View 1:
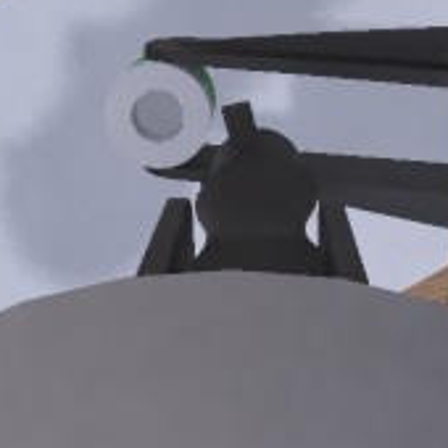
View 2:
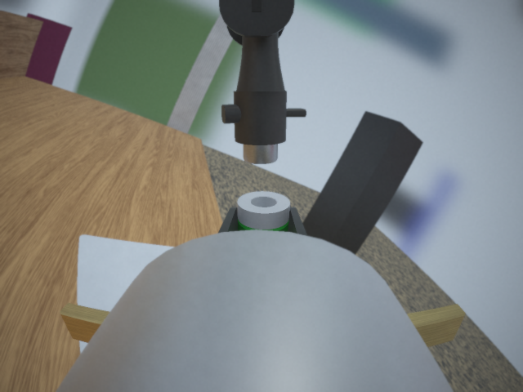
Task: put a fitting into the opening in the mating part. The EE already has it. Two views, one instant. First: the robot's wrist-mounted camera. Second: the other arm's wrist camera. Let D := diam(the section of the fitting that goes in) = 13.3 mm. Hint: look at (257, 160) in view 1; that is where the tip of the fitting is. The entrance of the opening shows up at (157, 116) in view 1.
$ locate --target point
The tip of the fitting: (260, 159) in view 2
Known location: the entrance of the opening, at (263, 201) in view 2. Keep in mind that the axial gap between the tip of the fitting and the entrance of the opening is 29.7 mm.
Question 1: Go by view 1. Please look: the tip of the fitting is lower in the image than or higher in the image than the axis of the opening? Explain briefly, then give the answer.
Tip at (257, 160), opening at (157, 116)
Gap along the axis ≈ 29.7 mm
Pushed straight in, it lands at (259, 128)
Its miss has a component of 11.6 px toward the bottom of the picture
Scale that way ≈ 3.82 px/mm
Offset = 11.6 / 3.82 = 3.0 mm
=> Lower
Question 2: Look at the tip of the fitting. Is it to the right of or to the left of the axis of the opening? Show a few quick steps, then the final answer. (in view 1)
Tip at (257, 160), opening at (157, 116)
Gap along the axis ≈ 29.7 mm
Pushed straight in, it lands at (259, 128)
Its miss has a component of 101.5 px to the right
Scale that way ≈ 3.91 px/mm
Offset = 101.5 / 3.91 = 26.0 mm
=> Right
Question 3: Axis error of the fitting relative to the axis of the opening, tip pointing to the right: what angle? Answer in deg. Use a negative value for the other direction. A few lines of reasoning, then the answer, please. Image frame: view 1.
Tip at (257, 160)
50 mm back along its center line: (255, 249)
If it were straight, that would be at (254, 242)
The difference has a component of 0.7 px to the right
At about 6.0 px/mm, that's 0.7 / 6.0 = 0.1 mm
Its rear end leans asin(0.1 / 50) = 0° that way
=> 0
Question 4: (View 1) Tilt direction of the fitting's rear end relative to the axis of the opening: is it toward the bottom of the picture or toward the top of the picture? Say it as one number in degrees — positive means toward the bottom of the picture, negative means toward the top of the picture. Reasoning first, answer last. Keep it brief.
Tip at (257, 160)
50 mm back along its center line: (255, 249)
If it were straight, that would be at (254, 242)
The difference has a component of 7.2 px toward the bottom of the picture
At about 5.57 px/mm, that's 7.2 / 5.57 = 1.3 mm
Its rear end leans asin(1.3 / 50) = 1° that way, so its tip points toward the top of the picture
=> 1
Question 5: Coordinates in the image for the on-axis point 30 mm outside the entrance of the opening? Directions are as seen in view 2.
(265, 144)
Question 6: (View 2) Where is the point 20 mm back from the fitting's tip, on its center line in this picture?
(260, 108)
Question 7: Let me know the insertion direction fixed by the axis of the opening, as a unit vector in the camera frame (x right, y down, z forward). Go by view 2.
[-0.02, 0.91, 0.41]
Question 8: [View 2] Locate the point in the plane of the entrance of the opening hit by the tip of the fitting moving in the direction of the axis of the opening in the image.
(259, 226)
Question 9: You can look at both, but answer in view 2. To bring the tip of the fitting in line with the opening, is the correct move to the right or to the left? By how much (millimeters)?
1.9 mm right
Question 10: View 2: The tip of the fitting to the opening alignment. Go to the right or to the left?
Right
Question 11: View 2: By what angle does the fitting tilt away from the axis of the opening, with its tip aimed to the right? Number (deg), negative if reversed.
1
